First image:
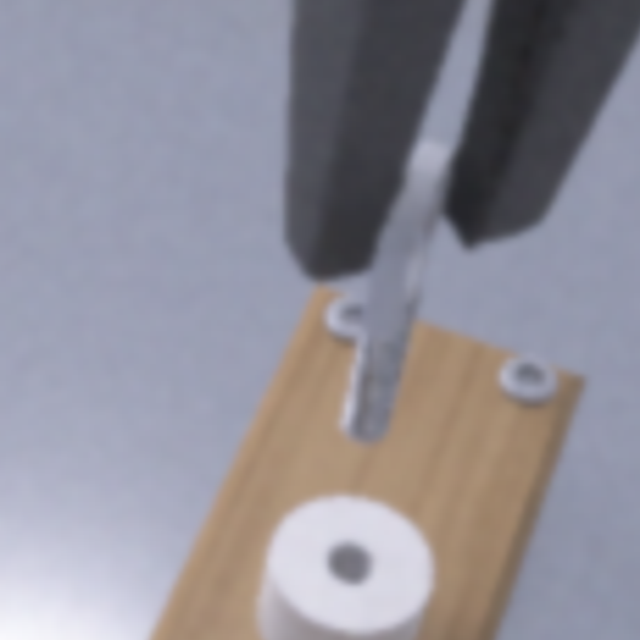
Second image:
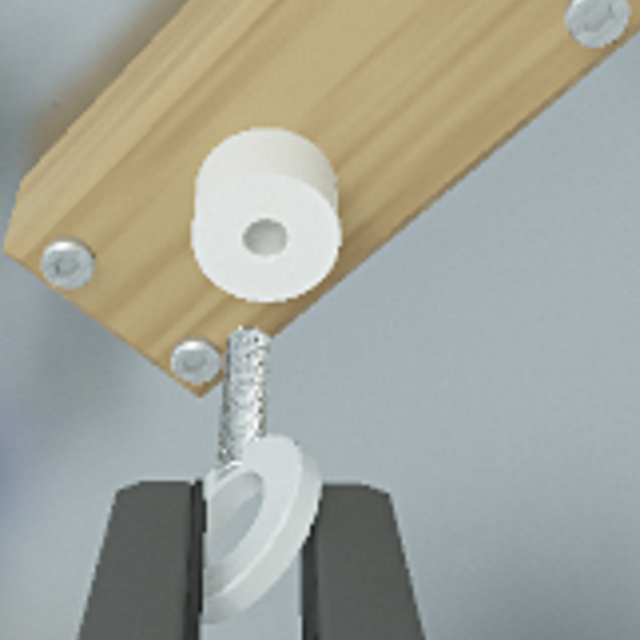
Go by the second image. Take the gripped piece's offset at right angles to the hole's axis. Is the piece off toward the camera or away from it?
toward

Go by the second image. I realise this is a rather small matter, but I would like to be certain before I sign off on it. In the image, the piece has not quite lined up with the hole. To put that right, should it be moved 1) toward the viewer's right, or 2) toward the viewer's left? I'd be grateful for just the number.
1
